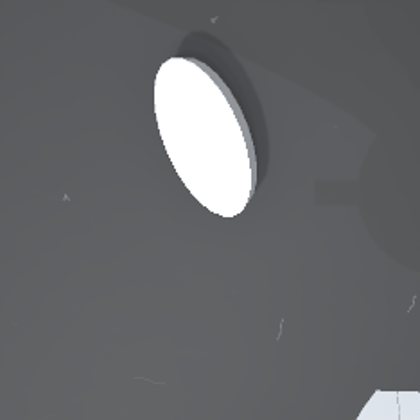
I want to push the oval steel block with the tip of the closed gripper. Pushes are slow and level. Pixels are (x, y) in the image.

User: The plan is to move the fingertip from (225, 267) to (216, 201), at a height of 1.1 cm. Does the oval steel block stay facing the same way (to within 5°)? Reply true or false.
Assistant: true
